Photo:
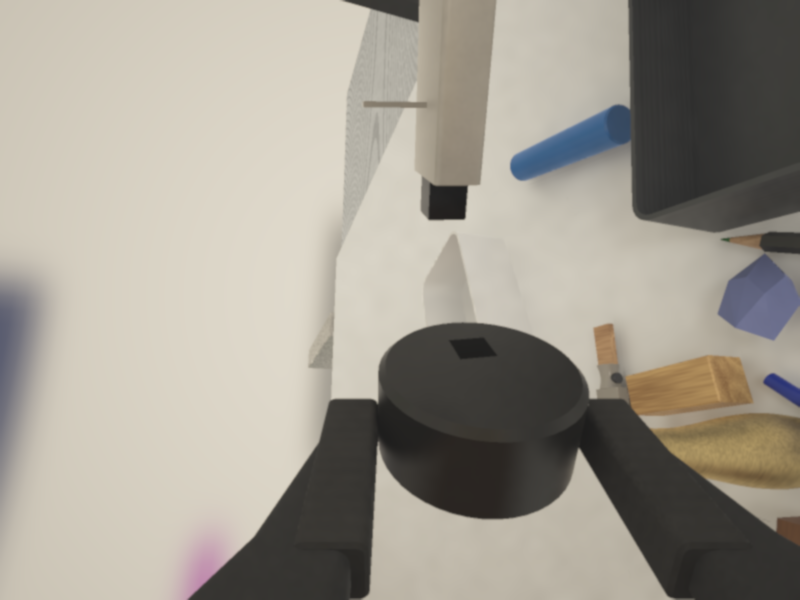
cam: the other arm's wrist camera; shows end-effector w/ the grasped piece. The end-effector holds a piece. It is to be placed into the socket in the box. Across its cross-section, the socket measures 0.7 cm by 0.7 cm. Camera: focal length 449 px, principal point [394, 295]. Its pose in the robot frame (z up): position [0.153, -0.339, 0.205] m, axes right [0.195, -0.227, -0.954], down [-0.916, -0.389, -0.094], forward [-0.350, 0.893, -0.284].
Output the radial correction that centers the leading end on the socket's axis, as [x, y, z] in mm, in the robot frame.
[1.0, -5.7, -5.2]
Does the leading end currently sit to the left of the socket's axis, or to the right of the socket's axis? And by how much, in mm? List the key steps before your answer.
Leading end at [442, 215], socket at [472, 347]
Gap along the axis ≈ 23.6 mm
Pushed straight in, it lands at [435, 336]
Its miss has a component of 37.8 px to the left
Scale that way ≈ 5.33 px/mm
Offset = 37.8 / 5.33 = 7.1 mm
=> 7.1 mm left
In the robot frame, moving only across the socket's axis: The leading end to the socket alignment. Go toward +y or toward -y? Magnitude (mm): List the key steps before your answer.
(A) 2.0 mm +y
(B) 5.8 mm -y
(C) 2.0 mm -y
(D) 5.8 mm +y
Move to the right ≈ 7.1 mm, along [0.17, -0.38, -0.91]
Move further from the camera ≈ -3.3 mm, along [0.07, 0.93, -0.37]
y: 7.1 × -0.38 + -3.3 × 0.93 = -5.8 mm
=> B
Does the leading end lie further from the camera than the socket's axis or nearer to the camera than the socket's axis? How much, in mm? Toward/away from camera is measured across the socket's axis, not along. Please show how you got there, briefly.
Leading end at [442, 215], socket at [472, 347]
Gap along the axis ≈ 23.6 mm
Pushed straight in, it lands at [435, 336]
Its miss has a component of 8.4 px further from the camera
Scale that way ≈ 2.56 px/mm
Offset = 8.4 / 2.56 = 3.3 mm
=> 3.3 mm further
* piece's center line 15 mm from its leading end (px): [447, 123]
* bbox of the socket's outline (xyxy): [448, 337, 497, 359]
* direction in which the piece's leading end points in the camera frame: [-0.01, 0.92, 0.40]
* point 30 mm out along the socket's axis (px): [488, 182]
